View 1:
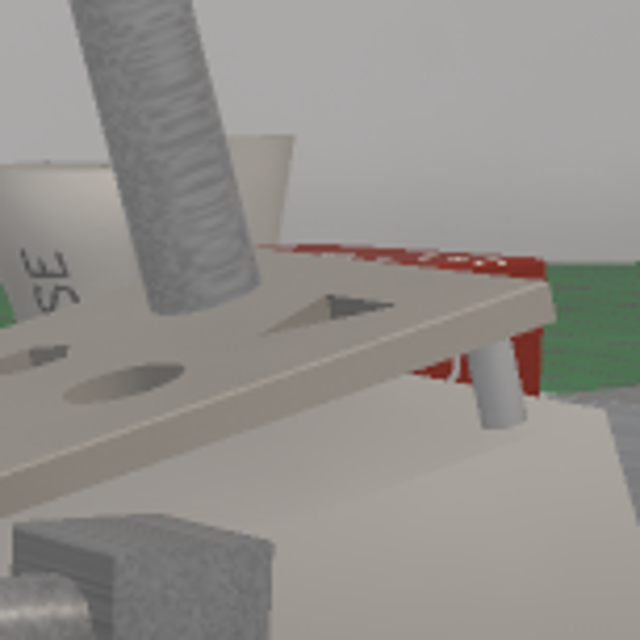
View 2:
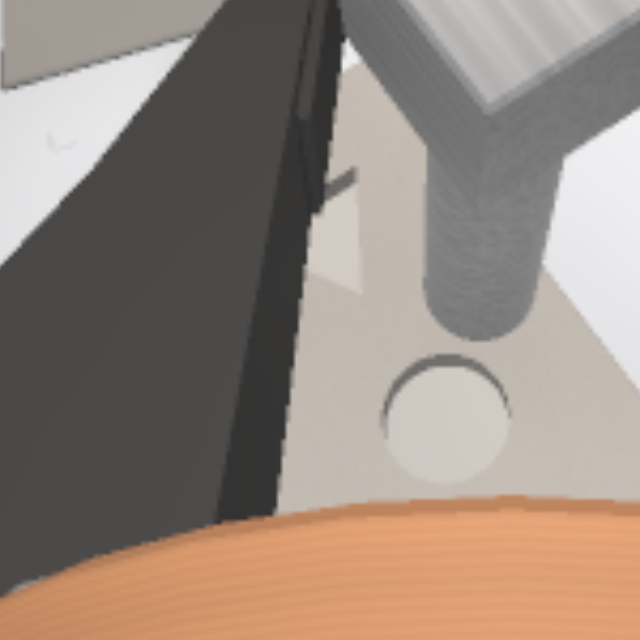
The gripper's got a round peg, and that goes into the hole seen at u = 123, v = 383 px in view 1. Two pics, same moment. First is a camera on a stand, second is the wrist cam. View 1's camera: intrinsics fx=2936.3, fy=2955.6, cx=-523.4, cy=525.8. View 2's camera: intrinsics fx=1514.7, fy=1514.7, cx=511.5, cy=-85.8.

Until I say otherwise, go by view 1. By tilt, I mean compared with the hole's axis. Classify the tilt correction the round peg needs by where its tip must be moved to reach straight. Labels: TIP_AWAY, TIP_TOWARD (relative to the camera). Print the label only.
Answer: TIP_TOWARD
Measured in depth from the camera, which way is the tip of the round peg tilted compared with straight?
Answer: Away from the camera
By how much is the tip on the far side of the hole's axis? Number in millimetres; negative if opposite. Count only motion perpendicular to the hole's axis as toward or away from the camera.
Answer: -6.0
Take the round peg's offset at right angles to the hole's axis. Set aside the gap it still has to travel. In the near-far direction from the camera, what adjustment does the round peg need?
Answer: Move it farther from the camera.
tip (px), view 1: [205, 294]
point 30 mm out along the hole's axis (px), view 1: [61, 127]
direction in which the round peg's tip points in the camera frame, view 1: [0.31, 0.92, 0.26]
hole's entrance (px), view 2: [446, 417]
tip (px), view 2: [479, 285]
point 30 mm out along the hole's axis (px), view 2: [434, 331]
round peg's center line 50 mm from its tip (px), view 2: [503, 84]
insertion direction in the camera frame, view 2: [0.00, 0.55, 0.84]
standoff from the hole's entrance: 8.9 mm
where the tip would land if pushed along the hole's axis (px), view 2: [481, 311]
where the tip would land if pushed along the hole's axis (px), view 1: [223, 371]
